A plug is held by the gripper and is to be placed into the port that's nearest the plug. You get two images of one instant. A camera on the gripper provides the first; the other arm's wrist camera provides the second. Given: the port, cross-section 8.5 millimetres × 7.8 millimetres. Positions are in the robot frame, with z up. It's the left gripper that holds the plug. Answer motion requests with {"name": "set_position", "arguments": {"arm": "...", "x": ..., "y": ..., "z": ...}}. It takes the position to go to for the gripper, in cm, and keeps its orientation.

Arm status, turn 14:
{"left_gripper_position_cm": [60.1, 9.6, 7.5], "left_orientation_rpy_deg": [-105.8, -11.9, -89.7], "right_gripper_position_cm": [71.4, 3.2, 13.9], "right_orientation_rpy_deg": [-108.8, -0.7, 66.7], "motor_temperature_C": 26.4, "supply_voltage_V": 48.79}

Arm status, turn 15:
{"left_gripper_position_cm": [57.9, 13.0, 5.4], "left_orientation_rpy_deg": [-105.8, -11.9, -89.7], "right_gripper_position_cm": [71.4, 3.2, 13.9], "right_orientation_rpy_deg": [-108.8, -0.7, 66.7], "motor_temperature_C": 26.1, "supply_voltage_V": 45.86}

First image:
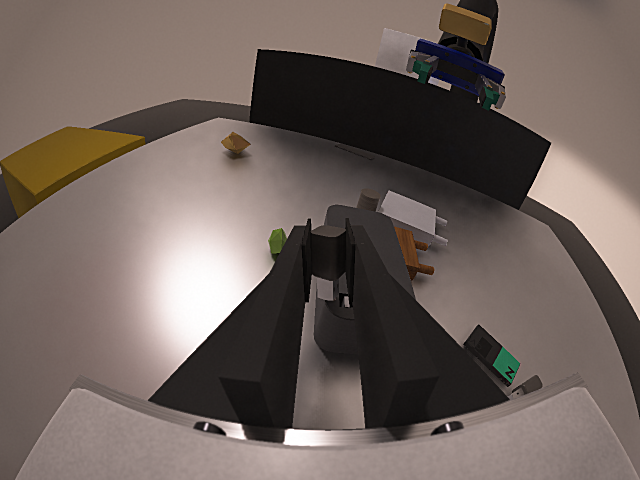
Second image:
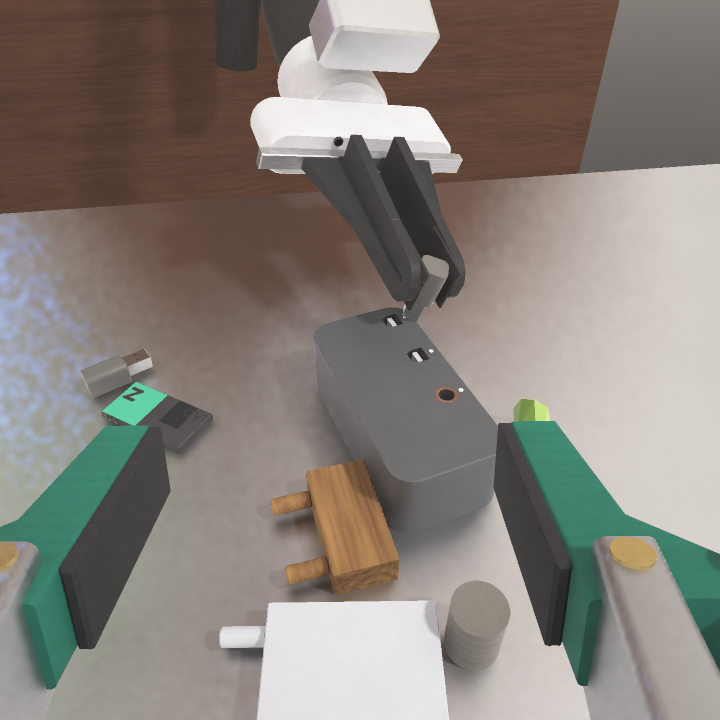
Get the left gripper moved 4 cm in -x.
{"name": "set_position", "arguments": {"arm": "left", "x": 53.9, "y": 13.0, "z": 5.4}}
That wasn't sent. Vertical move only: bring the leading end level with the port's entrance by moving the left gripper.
{"name": "set_position", "arguments": {"arm": "left", "x": 57.9, "y": 13.0, "z": 5.2}}
